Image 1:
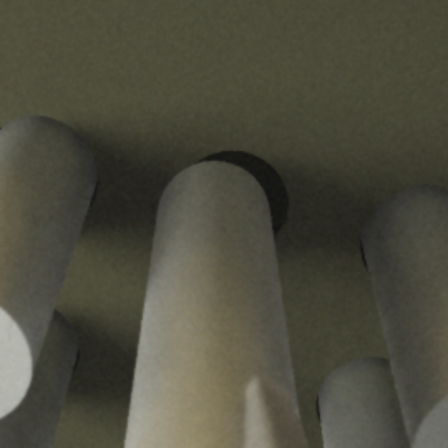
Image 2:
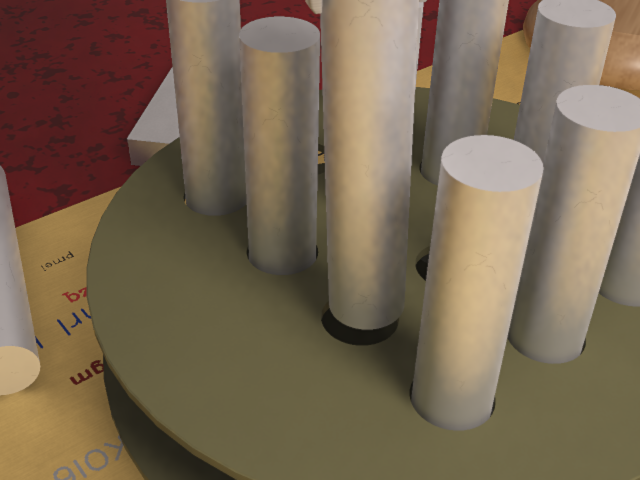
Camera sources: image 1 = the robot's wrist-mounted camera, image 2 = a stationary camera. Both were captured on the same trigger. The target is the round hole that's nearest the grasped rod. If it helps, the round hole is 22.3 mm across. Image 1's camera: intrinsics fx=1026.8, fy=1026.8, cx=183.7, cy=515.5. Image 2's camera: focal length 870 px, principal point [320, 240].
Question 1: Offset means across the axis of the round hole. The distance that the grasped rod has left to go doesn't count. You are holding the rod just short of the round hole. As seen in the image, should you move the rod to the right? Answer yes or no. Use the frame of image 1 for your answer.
Yes
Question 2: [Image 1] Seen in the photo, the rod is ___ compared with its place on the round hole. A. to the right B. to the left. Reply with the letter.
B
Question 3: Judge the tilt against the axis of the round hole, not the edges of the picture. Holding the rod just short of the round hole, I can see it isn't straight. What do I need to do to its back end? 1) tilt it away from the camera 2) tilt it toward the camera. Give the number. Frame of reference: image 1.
1
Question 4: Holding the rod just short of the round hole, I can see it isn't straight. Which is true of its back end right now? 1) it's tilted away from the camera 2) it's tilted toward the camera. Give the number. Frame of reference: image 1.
2
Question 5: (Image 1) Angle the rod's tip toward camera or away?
toward
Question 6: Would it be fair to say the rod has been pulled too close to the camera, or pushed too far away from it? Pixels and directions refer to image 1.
pulled
